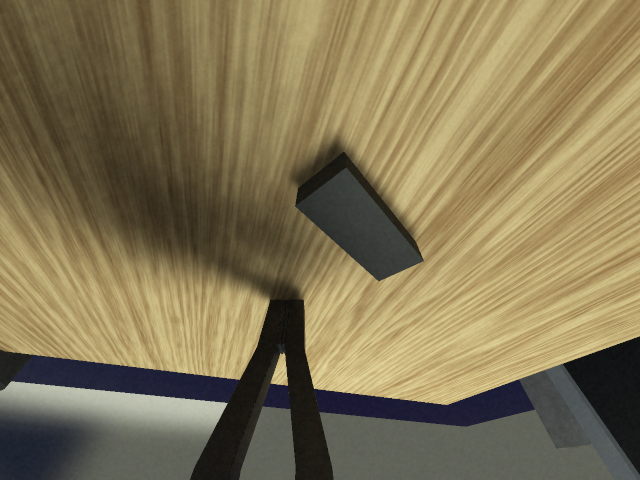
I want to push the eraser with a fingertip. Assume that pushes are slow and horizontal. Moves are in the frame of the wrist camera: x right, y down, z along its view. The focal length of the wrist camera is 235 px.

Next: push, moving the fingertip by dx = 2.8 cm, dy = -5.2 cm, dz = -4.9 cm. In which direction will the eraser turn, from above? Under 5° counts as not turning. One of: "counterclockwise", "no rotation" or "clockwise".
clockwise

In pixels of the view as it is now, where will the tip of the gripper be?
[350, 193]

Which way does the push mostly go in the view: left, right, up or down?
up

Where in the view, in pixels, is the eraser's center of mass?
[364, 226]

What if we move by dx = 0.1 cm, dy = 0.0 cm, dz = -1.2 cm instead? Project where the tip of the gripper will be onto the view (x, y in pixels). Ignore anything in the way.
[287, 311]

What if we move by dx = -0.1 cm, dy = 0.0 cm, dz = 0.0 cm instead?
[286, 305]

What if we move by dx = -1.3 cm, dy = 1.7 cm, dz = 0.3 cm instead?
[265, 334]

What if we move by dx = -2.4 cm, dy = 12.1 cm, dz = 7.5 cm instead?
[272, 419]
